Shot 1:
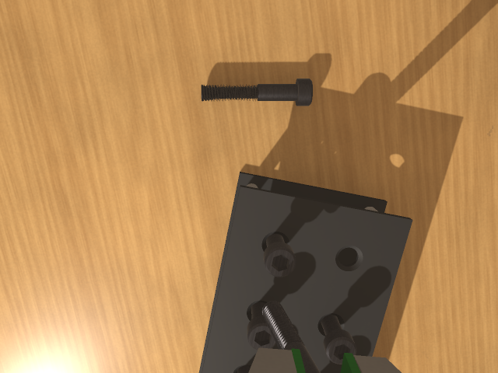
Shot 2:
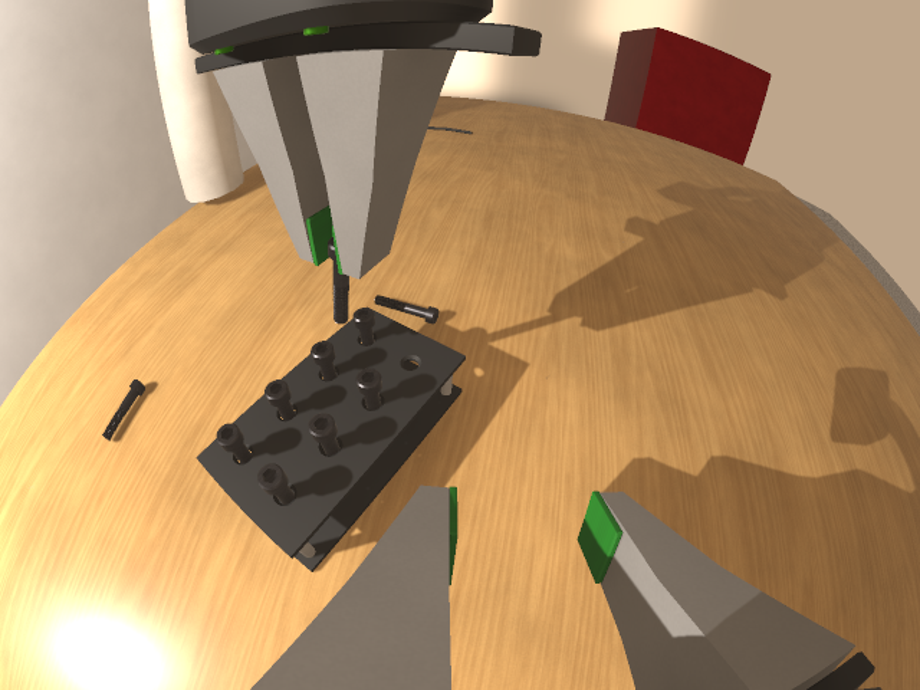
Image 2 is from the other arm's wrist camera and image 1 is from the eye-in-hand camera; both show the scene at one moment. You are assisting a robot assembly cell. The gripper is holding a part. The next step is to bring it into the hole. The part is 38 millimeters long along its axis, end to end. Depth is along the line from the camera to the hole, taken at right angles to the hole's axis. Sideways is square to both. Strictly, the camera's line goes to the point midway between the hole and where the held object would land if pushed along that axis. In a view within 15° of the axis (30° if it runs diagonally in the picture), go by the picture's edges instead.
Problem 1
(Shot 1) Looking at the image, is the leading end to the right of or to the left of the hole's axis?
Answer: Left

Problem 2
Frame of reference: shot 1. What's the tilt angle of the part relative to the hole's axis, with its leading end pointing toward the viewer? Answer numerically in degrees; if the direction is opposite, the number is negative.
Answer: 6

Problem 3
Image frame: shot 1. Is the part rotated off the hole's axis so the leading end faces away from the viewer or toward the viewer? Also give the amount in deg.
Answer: 6° toward

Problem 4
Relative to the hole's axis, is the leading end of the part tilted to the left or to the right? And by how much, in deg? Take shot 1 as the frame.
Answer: 10° left

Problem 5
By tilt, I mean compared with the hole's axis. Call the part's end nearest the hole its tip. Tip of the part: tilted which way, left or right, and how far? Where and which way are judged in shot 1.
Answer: 10° to the left
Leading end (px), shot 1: [271, 309]
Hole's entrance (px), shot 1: [349, 258]
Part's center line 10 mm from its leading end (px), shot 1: [282, 329]
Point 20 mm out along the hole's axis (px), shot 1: [368, 286]
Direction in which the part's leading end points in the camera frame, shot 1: [-0.21, -0.23, 0.95]
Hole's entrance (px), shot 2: [410, 362]
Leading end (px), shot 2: [340, 319]
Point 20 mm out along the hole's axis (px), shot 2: [409, 327]
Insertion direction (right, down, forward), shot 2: [-0.06, 0.69, 0.72]
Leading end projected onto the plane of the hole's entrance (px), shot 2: [348, 354]
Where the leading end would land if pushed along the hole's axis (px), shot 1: [266, 278]

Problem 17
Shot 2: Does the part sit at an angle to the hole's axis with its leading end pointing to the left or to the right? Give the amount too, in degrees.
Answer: 8° left

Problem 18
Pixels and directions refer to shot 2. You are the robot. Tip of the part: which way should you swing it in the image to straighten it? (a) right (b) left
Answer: a

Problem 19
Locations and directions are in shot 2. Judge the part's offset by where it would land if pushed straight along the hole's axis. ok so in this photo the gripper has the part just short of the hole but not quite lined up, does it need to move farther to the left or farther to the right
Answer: farther to the right

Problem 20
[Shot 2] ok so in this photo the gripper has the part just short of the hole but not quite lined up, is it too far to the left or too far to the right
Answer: too far to the left
